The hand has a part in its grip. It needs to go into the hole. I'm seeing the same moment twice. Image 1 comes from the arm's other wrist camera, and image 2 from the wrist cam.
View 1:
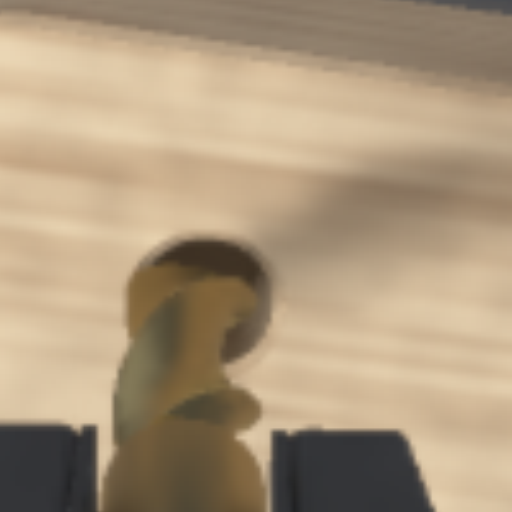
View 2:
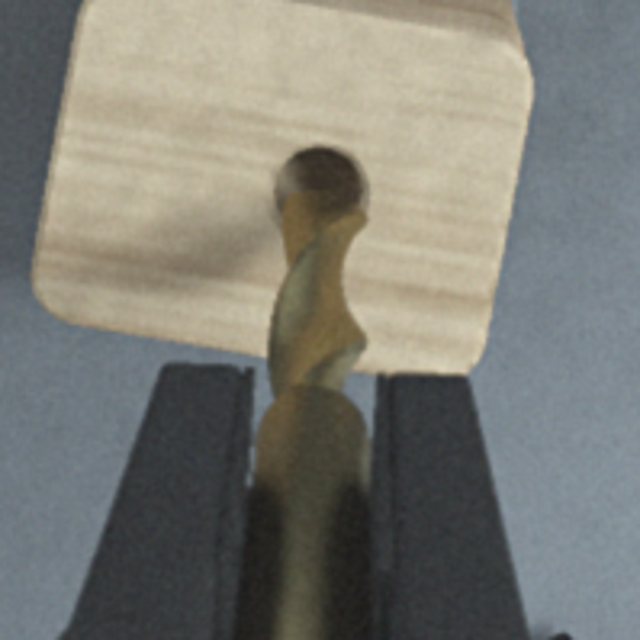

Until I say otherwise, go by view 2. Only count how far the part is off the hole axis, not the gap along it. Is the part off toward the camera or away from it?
away
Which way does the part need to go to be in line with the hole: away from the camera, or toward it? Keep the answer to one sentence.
It needs to go toward the camera.
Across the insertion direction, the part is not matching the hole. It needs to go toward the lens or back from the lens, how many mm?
Toward the lens, 1.3 mm.
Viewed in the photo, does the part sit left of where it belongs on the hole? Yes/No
No
